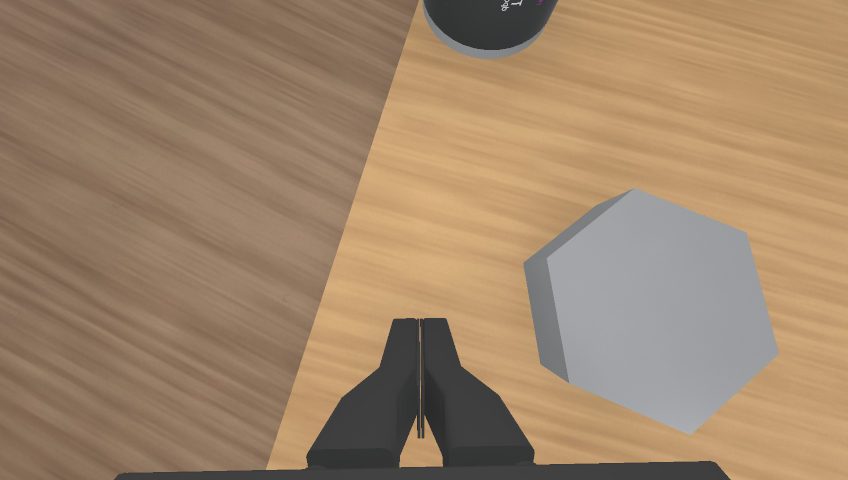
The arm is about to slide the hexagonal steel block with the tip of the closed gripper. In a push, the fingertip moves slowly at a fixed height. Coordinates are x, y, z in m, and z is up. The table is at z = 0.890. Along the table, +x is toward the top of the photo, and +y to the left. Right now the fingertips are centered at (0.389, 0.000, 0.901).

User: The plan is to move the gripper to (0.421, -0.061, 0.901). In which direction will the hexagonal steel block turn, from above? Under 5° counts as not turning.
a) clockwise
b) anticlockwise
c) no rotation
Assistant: a

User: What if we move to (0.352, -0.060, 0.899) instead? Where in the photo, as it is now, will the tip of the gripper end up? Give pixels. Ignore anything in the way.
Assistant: (612, 461)

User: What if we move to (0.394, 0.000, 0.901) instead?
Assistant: (420, 324)
